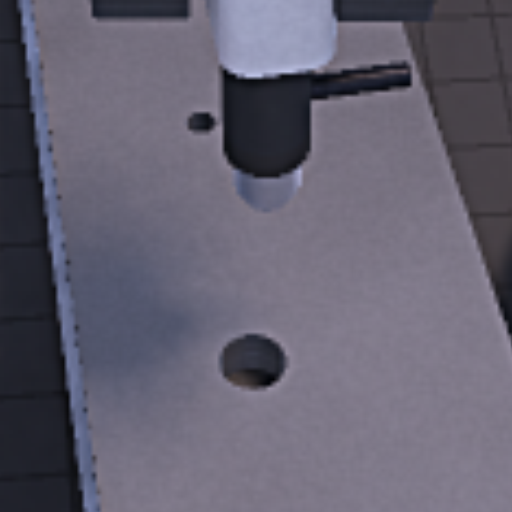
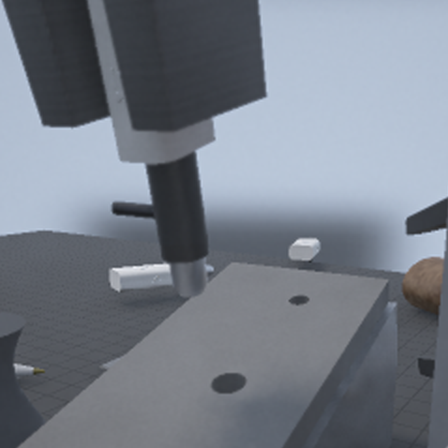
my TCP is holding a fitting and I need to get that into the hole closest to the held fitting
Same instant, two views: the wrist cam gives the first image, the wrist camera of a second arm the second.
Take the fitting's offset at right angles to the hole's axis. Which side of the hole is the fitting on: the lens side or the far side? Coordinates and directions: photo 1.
the far side

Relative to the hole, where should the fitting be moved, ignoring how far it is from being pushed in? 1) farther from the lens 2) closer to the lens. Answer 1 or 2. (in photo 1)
2

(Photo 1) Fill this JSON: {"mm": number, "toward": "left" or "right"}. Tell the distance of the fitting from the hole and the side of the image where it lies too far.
{"mm": 1.1, "toward": "right"}

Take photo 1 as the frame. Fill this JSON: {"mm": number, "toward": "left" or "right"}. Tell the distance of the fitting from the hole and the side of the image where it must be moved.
{"mm": 1.1, "toward": "left"}
